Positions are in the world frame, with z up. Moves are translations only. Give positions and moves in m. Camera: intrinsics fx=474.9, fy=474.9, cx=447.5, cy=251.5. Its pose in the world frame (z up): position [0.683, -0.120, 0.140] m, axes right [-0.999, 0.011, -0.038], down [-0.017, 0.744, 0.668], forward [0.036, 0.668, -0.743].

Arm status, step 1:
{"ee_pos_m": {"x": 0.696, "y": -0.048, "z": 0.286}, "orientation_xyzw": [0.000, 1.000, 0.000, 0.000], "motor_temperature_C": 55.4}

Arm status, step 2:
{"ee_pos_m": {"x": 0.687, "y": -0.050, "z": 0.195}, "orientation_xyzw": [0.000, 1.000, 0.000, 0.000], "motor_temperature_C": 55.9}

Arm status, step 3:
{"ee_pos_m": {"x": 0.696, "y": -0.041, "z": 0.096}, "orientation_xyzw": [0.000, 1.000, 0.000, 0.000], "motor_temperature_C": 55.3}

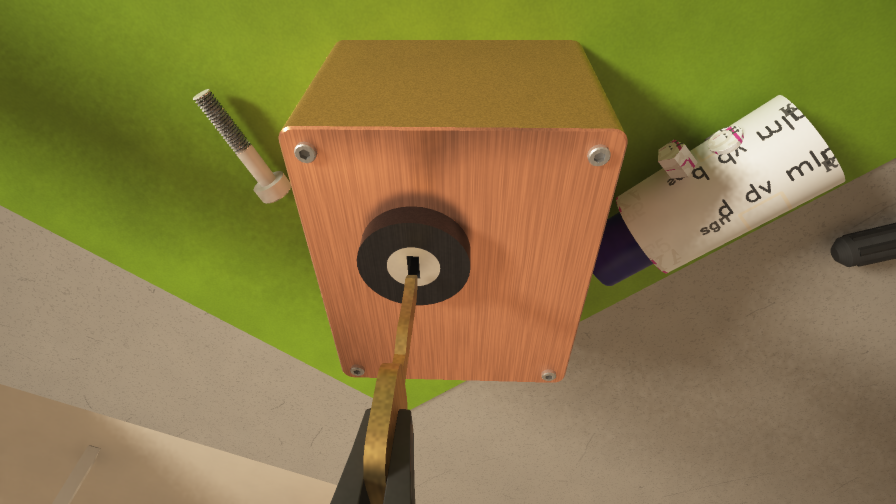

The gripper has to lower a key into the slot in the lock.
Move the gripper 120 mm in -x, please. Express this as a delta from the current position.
{"x": -0.120, "y": 0.000, "z": 0.000}
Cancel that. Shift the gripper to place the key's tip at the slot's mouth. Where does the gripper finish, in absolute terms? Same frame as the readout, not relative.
{"x": 0.696, "y": -0.042, "z": 0.094}
